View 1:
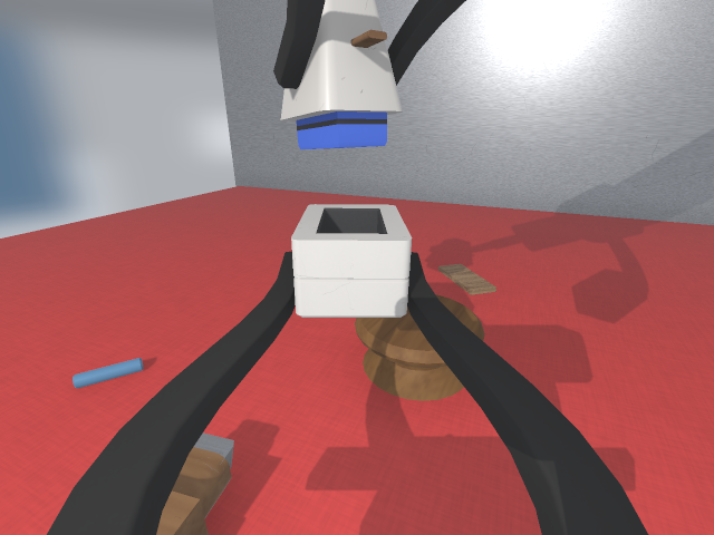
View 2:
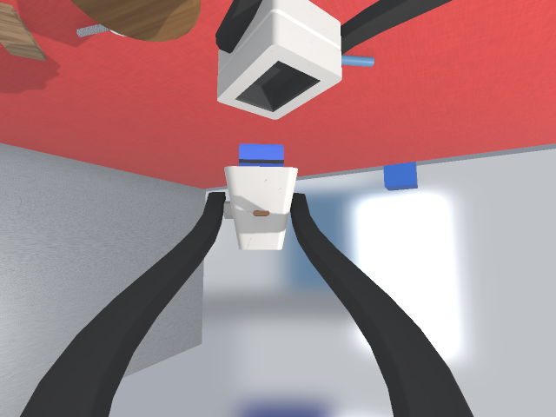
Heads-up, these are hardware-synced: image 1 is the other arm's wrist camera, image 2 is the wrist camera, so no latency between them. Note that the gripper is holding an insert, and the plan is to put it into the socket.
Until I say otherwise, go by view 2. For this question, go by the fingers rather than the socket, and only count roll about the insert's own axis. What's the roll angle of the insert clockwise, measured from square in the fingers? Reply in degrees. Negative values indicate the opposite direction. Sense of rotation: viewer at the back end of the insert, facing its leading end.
0
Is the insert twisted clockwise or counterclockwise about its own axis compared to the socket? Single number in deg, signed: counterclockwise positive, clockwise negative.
32
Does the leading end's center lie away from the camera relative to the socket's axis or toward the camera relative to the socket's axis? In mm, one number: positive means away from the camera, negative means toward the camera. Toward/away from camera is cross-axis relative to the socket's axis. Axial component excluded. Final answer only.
16
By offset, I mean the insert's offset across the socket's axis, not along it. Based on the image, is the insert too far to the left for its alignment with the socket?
Yes
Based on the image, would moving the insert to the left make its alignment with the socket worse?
Yes
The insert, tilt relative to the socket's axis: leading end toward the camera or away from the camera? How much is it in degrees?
5° toward
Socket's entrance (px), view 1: (351,219)
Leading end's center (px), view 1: (340,147)
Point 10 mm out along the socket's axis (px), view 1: (352,187)
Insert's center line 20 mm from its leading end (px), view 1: (336,82)
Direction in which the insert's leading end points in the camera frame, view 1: [0.04, 0.95, 0.31]
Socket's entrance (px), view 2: (275,90)
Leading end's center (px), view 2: (261,152)
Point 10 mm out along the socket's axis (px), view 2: (275,114)
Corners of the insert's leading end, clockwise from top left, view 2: (240,143), (282,144), (277,159), (243,158)
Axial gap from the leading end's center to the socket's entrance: 21 mm
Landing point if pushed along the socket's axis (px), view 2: (261,109)
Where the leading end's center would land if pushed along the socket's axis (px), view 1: (340,207)
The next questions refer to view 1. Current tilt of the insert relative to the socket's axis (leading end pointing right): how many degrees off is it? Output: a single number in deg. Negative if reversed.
3
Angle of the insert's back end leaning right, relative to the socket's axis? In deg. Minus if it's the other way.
-3
